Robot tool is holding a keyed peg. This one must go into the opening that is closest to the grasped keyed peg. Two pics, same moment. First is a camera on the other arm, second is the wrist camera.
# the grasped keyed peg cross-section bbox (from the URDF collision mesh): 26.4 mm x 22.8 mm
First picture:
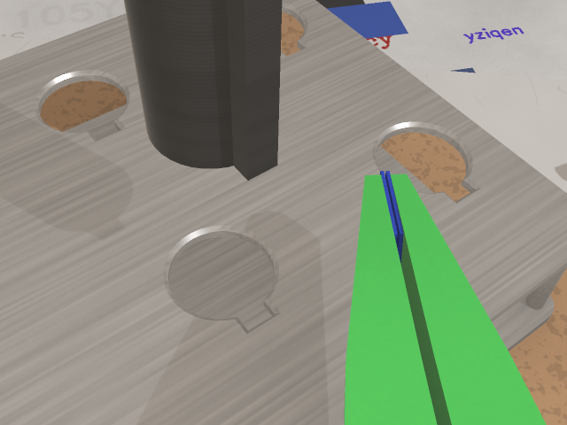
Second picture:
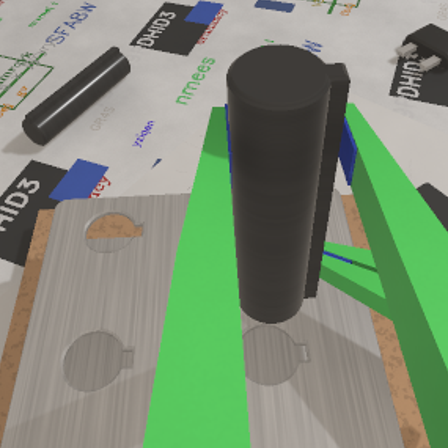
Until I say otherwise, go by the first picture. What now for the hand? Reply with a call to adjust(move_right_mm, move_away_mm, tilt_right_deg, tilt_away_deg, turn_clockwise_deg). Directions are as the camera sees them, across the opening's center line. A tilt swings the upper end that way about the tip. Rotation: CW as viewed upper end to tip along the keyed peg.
adjust(-0.2, -0.1, 0, 0, 0)
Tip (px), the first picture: (212, 125)
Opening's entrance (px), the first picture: (221, 270)
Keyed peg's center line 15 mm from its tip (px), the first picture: (207, 56)
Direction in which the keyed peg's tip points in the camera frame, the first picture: [-0.02, 0.64, 0.77]
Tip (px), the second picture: (269, 293)
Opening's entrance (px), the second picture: (267, 352)
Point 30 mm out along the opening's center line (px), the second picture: (268, 314)
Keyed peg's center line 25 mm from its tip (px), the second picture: (271, 251)
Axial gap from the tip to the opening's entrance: 44.1 mm
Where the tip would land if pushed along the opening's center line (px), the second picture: (267, 351)
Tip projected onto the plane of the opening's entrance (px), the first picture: (222, 269)
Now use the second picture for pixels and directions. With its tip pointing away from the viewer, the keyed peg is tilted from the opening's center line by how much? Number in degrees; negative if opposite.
0
